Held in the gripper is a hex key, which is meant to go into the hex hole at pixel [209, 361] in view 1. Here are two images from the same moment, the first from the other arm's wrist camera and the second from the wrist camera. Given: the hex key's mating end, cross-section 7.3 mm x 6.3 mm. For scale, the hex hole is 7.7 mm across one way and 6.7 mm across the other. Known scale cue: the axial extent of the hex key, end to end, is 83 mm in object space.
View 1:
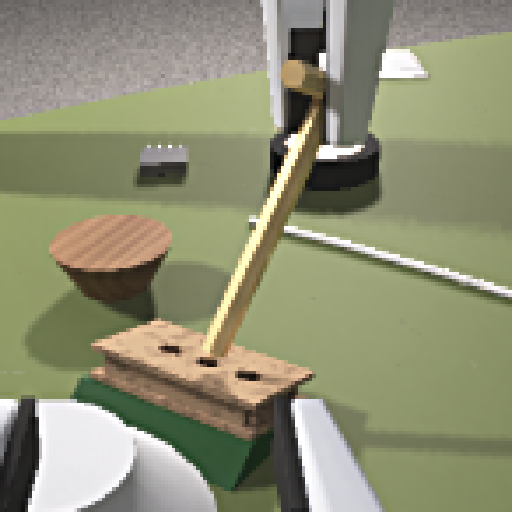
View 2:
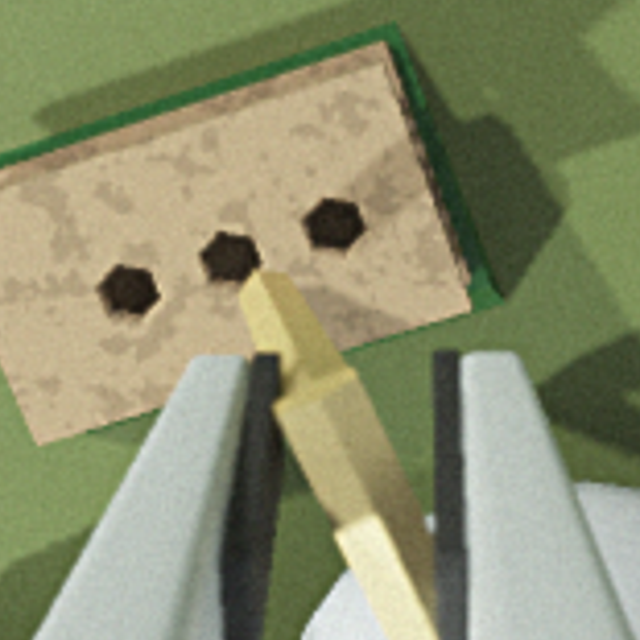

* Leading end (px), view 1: [213, 353]
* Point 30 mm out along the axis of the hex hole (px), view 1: [220, 260]
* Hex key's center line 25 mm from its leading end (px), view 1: [249, 272]
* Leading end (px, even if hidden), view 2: [269, 297]
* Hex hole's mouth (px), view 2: [231, 261]
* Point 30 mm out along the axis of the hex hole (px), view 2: [198, 367]
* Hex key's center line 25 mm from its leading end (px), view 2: [284, 328]
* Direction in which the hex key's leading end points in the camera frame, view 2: [-0.14, -0.05, 0.99]
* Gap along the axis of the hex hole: 4.8 mm
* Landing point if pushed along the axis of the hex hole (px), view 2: [272, 282]
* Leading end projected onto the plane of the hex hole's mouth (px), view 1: [211, 369]
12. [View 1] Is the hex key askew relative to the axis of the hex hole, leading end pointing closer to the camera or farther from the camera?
Closer
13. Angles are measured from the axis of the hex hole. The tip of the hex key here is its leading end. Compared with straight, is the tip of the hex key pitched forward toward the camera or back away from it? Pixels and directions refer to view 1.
The tip is pitched forward toward the camera.
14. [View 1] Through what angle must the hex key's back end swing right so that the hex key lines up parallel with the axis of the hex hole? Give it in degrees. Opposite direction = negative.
-17
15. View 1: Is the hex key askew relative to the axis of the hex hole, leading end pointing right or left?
Left
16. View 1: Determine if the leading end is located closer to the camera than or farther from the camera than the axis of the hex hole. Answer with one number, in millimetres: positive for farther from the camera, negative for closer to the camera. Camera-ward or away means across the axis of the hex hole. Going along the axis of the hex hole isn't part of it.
-5.4
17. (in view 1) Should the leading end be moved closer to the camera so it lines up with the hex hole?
No
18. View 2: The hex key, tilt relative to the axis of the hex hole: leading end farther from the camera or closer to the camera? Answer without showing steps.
Farther
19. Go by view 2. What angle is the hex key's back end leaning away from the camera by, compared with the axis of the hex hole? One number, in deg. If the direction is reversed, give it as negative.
-17
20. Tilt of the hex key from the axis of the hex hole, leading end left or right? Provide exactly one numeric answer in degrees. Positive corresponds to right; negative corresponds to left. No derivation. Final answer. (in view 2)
-5
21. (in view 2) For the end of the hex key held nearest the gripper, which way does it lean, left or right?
right
